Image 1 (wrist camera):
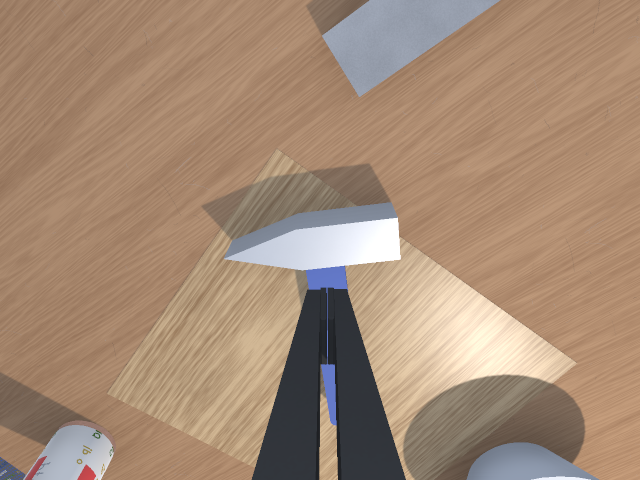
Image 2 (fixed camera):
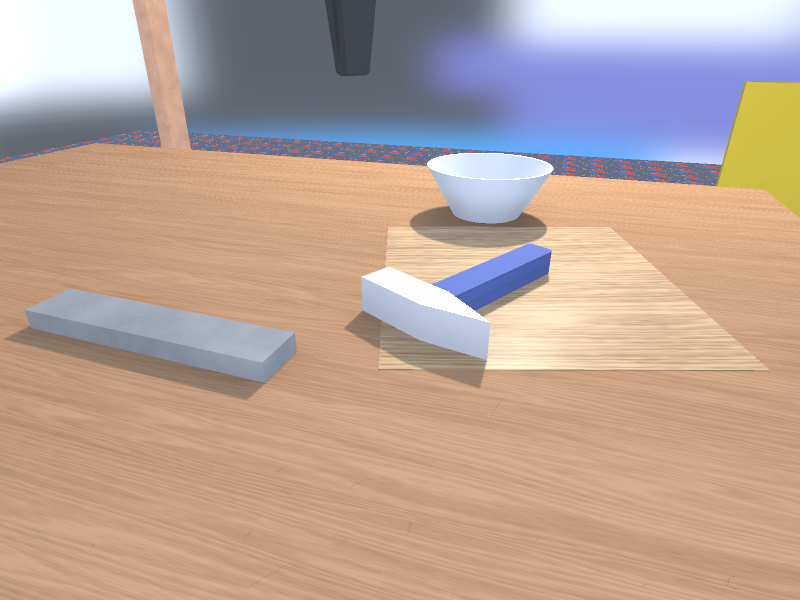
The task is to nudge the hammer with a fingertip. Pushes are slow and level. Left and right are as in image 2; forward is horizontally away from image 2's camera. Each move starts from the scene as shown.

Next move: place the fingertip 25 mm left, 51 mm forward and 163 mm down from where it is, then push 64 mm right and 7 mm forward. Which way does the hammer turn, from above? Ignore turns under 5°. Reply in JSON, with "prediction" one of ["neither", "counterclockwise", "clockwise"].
{"prediction": "clockwise"}

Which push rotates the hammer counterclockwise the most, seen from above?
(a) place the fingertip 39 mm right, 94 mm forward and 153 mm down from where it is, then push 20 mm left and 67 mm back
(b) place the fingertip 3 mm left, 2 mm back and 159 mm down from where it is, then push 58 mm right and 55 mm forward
(a)

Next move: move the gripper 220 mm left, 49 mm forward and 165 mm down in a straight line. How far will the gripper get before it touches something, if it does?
About 269 mm

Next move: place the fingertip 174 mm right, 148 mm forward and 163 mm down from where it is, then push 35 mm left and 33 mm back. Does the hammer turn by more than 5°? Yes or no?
No

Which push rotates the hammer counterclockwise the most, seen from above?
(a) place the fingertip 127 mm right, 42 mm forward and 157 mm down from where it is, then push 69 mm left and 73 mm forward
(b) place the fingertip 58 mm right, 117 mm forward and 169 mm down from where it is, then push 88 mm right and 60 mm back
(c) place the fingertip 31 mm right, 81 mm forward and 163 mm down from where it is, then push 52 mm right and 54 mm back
(a)
